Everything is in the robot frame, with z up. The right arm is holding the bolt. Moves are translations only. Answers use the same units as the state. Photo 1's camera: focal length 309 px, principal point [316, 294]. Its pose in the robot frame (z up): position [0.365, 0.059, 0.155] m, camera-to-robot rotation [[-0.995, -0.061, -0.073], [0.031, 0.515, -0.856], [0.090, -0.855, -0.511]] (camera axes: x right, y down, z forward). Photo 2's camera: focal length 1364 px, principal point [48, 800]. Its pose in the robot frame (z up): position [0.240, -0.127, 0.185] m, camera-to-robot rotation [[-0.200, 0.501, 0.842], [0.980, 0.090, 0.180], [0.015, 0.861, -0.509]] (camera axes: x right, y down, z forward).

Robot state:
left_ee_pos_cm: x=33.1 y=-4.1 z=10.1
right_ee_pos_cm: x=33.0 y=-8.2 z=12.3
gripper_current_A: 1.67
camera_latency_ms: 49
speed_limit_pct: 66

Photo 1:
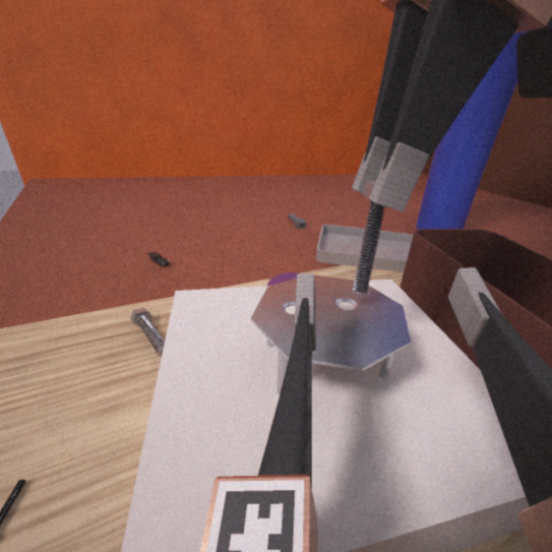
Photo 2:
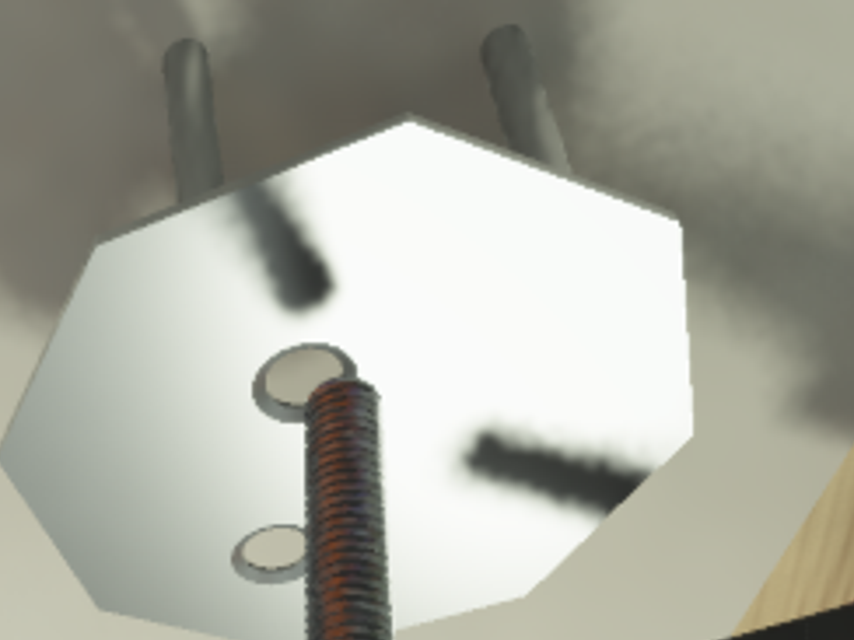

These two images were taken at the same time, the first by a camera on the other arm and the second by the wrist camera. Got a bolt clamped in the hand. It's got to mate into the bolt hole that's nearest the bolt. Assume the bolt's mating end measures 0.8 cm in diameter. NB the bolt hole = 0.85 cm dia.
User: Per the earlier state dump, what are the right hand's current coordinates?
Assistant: x=33.0 y=-8.2 z=12.3
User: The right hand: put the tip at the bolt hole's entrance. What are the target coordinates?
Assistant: x=33.5 y=-8.3 z=11.4
